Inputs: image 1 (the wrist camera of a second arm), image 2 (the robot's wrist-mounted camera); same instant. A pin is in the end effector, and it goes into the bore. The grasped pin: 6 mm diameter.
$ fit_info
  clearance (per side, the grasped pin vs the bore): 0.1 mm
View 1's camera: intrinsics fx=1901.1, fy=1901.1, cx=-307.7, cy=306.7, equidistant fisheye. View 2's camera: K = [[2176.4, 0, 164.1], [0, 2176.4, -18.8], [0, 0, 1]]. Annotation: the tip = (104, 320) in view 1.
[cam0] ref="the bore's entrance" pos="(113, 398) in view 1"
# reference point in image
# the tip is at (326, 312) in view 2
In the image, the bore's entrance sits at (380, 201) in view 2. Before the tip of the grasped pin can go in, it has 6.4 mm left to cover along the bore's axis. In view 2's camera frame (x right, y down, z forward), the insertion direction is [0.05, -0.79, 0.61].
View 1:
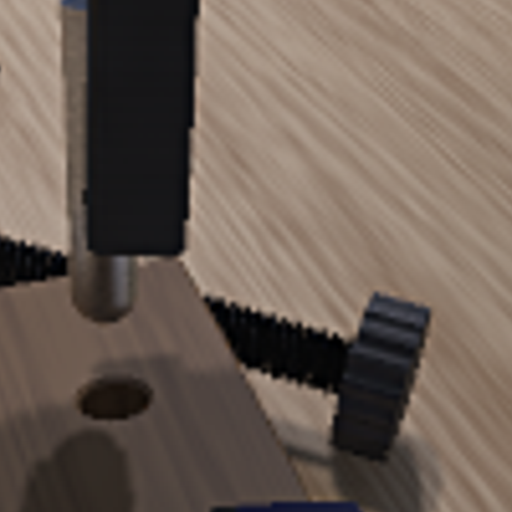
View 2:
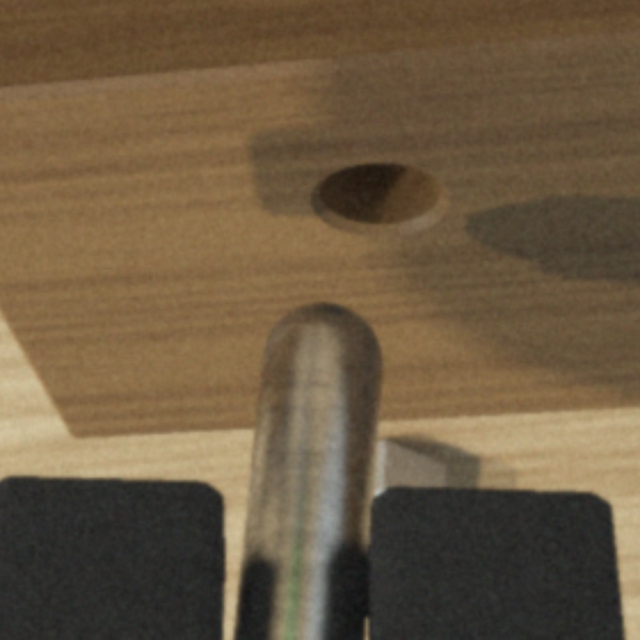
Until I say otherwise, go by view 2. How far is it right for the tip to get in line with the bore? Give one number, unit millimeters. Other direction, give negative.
3
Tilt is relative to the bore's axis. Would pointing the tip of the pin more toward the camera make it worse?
No
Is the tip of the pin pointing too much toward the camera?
No
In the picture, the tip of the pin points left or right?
right
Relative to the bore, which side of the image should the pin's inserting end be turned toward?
Left
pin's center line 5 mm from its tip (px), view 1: (103, 268)
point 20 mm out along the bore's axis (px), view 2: (384, 571)
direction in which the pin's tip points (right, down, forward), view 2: [0.12, -0.75, 0.65]
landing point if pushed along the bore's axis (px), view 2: (327, 202)
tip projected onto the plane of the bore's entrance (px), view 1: (109, 381)
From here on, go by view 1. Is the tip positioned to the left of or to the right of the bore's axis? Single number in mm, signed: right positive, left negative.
0
